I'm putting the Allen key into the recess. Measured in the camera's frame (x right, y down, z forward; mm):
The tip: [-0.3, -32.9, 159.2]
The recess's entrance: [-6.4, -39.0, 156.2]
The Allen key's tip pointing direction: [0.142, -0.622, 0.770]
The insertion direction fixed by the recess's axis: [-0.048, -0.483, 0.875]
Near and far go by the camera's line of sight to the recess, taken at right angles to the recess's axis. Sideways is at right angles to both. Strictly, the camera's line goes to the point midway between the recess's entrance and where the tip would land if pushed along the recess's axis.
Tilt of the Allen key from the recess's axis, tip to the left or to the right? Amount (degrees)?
11.8 degrees right
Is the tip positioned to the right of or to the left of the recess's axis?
right
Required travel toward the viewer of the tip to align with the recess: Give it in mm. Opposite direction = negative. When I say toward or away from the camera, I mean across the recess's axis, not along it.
7
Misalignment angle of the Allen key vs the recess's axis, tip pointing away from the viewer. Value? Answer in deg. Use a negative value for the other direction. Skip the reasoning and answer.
-9.1
